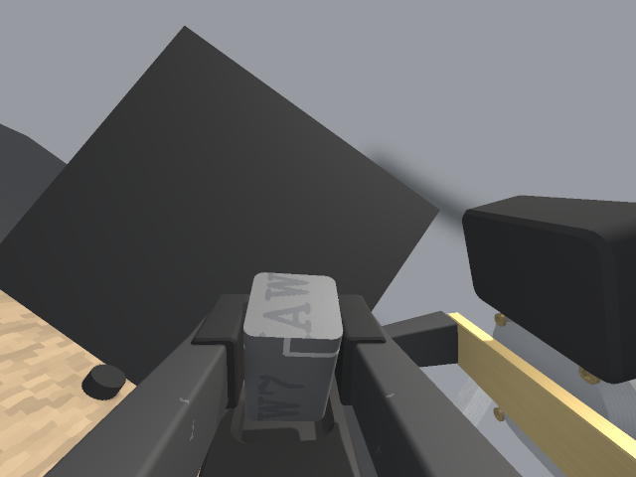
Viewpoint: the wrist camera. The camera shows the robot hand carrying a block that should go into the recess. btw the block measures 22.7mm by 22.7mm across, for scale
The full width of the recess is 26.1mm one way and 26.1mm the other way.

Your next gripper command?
Tilt the block's back end 3° left and 22° away from the camera, pivoting on its leading end. Shift the block 2 mm away from the camera. Then slide it straight in.

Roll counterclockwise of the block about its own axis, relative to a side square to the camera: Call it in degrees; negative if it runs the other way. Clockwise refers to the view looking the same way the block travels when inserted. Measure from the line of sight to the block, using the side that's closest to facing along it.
3

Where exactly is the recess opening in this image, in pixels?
(283, 401)

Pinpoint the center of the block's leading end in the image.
(286, 382)

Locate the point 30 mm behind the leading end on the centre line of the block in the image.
(293, 312)

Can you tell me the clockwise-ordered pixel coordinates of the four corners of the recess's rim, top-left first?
(247, 377), (319, 375), (329, 433), (235, 438)

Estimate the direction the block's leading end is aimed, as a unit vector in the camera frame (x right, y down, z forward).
[-0.11, 0.86, 0.50]

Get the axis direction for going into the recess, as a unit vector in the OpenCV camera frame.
[-0.03, 0.99, 0.16]

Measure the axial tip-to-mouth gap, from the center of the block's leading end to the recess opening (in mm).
8 mm

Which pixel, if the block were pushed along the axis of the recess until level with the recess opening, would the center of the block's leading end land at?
(286, 406)

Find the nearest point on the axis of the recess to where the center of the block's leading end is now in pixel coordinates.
(284, 379)
